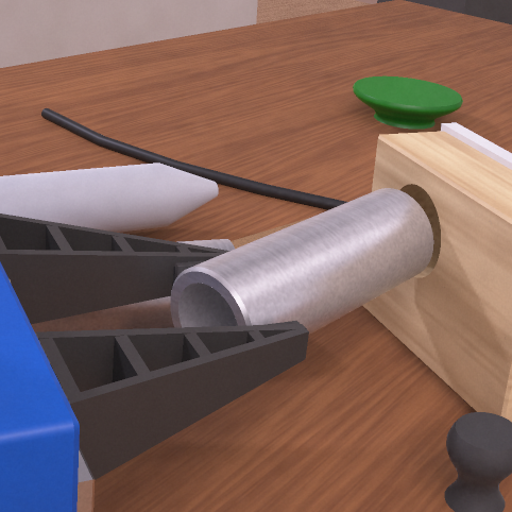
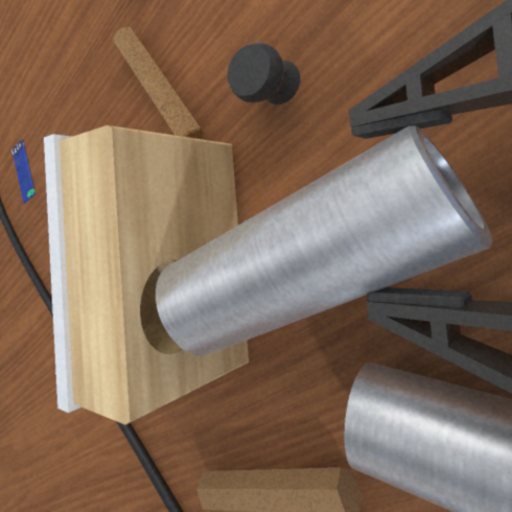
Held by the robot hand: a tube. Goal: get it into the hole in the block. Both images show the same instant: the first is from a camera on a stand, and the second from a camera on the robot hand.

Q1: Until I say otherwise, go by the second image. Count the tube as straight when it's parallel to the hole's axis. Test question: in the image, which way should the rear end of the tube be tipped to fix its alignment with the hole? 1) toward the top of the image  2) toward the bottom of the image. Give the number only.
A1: 2
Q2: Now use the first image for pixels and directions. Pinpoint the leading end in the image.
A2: (394, 233)
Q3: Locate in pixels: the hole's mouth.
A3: (414, 231)
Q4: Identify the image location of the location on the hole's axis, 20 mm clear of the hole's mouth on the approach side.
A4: (358, 237)
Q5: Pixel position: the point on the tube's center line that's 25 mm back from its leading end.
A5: (343, 258)
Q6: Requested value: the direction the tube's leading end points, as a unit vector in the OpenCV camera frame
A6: [0.58, -0.30, 0.76]
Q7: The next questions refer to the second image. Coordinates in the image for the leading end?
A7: (191, 307)
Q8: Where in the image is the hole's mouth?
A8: (174, 305)
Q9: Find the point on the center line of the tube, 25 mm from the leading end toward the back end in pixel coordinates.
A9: (254, 277)
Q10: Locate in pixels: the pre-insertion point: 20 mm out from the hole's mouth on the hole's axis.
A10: (224, 311)
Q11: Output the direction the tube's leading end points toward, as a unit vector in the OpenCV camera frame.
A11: [-0.67, 0.47, 0.57]
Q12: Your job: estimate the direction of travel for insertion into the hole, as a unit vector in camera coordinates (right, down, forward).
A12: [-0.73, 0.09, 0.67]
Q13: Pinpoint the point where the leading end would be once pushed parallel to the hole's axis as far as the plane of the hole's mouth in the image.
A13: (174, 305)
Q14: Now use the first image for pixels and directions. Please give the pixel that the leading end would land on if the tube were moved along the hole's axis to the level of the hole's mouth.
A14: (414, 231)
